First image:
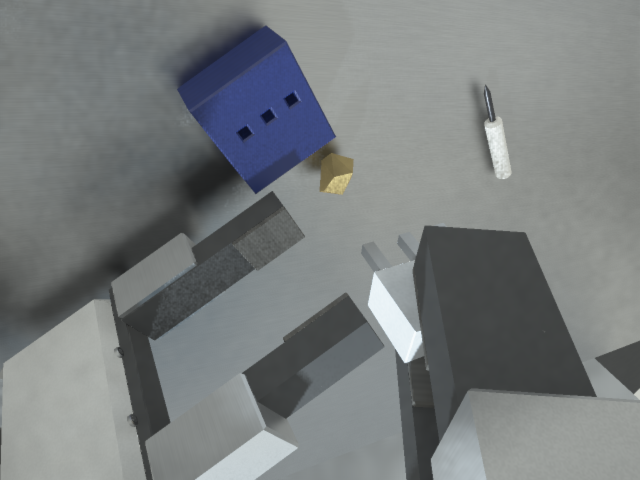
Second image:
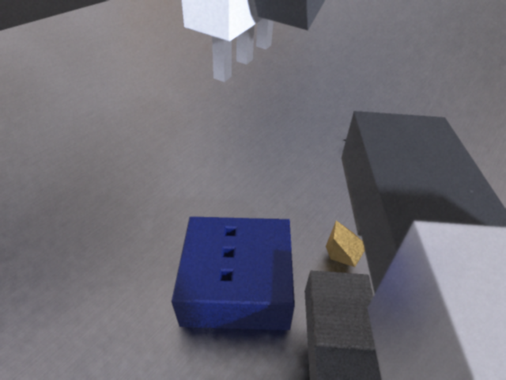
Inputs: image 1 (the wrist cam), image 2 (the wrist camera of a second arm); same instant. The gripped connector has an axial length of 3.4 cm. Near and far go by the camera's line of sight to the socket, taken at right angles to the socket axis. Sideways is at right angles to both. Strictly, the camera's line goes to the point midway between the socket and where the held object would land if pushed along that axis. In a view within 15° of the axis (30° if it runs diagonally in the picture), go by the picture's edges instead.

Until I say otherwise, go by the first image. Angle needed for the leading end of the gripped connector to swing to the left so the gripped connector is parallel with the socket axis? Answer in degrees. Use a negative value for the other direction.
2.9

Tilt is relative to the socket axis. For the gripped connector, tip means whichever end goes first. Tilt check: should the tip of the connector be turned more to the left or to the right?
left

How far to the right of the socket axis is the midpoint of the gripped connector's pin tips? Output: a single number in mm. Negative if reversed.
6.8

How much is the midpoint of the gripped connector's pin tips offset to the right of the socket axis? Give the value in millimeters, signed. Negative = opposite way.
6.8

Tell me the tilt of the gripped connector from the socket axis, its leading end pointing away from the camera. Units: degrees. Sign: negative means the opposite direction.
-1.9

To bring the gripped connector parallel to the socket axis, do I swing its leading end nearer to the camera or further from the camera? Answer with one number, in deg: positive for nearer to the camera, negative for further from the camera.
-1.9

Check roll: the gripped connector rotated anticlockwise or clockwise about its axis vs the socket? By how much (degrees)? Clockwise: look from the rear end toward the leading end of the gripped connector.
28.1 deg clockwise

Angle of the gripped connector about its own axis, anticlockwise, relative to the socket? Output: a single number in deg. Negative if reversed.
-28.1

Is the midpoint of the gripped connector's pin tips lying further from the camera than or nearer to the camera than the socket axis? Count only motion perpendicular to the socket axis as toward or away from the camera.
further

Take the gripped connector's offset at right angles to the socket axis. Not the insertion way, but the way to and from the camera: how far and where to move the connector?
9.1 mm closer to the camera
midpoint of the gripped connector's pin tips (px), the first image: (403, 237)
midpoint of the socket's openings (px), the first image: (268, 116)
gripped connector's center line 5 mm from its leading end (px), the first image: (412, 248)
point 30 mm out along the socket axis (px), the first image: (296, 148)
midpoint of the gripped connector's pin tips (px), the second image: (244, 60)
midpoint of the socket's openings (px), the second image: (228, 251)
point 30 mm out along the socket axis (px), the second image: (225, 207)
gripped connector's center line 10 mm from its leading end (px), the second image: (245, 26)
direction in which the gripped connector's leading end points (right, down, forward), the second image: [-0.05, 0.69, 0.73]
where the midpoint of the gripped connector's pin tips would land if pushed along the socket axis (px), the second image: (246, 238)
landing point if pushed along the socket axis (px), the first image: (293, 119)
